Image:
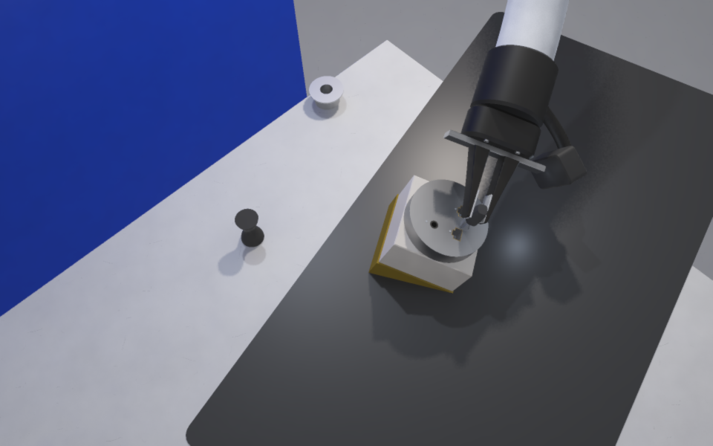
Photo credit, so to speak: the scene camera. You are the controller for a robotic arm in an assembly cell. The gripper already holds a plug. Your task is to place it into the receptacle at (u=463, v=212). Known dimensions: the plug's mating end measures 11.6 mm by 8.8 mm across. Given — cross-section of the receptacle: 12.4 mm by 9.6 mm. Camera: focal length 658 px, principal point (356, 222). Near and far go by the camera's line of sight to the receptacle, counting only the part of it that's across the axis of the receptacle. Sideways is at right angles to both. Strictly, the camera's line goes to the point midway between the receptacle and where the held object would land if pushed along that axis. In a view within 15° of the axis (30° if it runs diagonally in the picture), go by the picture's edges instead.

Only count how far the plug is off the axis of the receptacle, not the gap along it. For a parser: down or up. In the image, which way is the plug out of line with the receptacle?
down

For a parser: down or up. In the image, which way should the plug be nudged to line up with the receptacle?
up

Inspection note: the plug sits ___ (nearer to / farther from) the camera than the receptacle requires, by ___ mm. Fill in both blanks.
Nearer to, 10.4 mm

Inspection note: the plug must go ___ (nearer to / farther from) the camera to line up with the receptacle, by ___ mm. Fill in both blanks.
Farther from, 10.4 mm
